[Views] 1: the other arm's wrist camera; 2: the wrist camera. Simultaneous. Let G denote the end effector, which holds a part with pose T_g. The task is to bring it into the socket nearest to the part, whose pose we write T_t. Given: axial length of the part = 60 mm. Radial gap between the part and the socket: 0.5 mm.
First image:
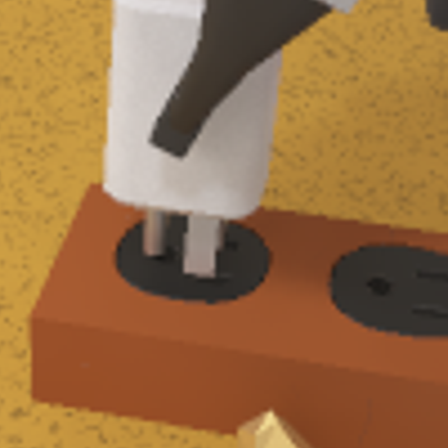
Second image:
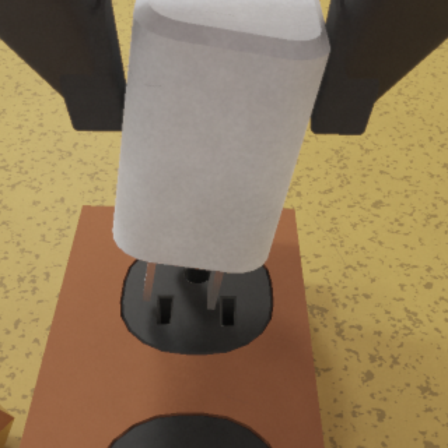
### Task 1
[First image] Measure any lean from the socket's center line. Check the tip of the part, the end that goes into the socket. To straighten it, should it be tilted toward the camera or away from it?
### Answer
Away from it
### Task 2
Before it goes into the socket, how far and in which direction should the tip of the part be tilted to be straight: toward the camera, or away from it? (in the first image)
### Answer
9° away from the camera
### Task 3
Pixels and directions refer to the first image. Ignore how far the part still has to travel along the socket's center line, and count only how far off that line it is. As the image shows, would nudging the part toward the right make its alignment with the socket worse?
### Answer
No
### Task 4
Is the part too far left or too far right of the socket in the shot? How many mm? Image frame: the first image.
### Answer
Left, 2.6 mm
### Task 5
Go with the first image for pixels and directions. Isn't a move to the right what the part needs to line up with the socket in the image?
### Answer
Yes
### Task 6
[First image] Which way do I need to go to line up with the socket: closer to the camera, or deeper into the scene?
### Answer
Deeper into the scene.
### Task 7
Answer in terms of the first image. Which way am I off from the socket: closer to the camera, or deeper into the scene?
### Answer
Closer to the camera.
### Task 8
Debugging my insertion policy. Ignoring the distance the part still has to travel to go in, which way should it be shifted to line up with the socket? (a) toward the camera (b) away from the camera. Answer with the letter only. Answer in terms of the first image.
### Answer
b
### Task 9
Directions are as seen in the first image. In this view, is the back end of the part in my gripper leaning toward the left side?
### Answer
No
